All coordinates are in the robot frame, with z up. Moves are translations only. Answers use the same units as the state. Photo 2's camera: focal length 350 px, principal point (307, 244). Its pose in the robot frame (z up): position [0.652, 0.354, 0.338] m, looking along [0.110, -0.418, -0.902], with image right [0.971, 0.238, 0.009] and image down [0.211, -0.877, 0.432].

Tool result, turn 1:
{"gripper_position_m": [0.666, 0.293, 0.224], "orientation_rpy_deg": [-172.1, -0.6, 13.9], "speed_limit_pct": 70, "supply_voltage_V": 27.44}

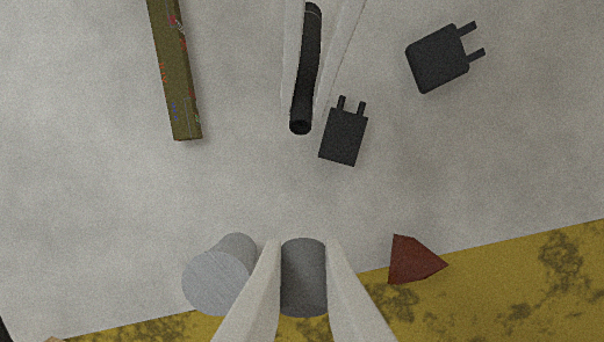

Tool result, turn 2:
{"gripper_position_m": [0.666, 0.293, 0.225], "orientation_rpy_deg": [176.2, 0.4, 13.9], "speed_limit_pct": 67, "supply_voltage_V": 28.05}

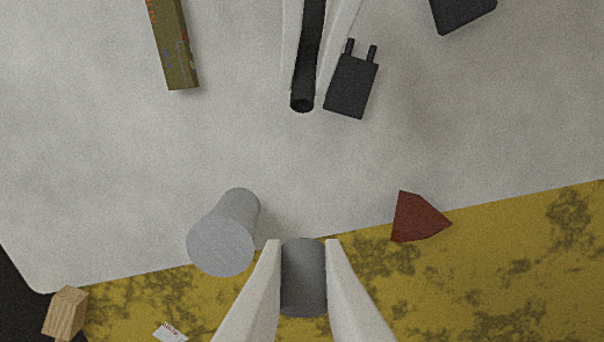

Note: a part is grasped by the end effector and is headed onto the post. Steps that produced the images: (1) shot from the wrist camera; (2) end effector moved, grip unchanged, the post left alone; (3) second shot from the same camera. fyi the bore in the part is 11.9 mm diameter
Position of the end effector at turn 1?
[0.666, 0.293, 0.224]
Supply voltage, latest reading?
28.05 V
